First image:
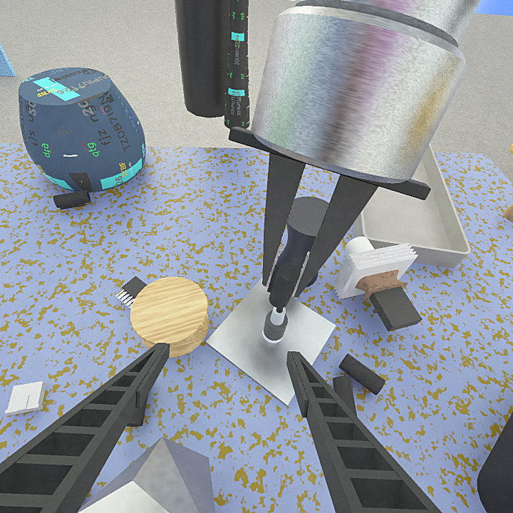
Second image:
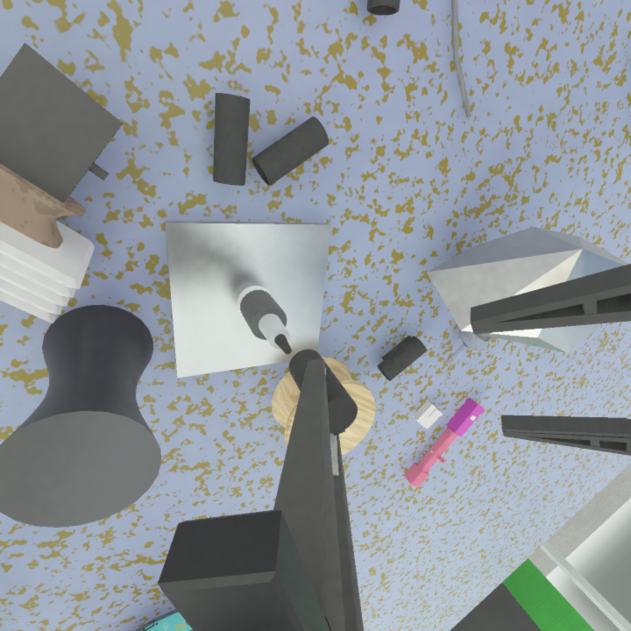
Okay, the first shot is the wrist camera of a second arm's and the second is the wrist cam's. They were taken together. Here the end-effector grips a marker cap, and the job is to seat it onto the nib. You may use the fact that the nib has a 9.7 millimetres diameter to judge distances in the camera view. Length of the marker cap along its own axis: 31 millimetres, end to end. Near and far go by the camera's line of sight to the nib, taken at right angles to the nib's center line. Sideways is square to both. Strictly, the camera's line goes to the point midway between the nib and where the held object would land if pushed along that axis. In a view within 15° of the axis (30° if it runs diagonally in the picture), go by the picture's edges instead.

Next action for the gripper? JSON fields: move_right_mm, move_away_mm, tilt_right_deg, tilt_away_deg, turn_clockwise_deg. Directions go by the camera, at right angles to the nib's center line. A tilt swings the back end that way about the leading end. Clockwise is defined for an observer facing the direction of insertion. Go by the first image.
{"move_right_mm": 2.3, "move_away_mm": 3.0, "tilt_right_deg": -3, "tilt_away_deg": -3, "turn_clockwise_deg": 0}
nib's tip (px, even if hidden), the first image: (281, 303)
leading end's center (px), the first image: (278, 299)
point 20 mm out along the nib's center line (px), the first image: (285, 287)
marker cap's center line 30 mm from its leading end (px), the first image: (288, 272)
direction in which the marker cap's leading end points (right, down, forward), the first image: [-0.14, 0.63, 0.77]
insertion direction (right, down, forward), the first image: [-0.07, 0.61, 0.79]
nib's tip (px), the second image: (288, 351)
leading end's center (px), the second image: (305, 364)
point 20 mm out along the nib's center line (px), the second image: (308, 380)
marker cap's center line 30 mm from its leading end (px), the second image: (337, 414)
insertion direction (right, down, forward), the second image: [-0.40, -0.41, 0.82]
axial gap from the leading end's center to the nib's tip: 8.6 mm
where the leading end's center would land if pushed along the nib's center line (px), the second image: (296, 352)
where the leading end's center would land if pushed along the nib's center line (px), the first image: (276, 306)
